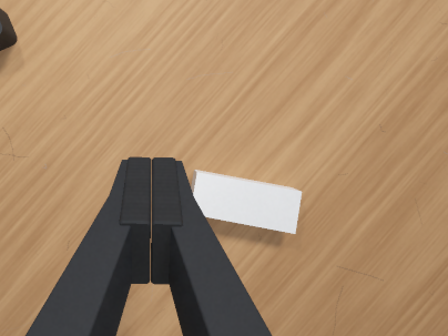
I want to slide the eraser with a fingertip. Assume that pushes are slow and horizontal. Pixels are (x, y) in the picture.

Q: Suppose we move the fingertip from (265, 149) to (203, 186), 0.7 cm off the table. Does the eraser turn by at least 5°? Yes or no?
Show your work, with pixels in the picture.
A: In the picture, it goes mostly left.
The center of mass is at (242, 200).
The push's line passes above the center of mass.
Pushing left, above the center of mass, turns it counterclockwise.
Answer: Yes
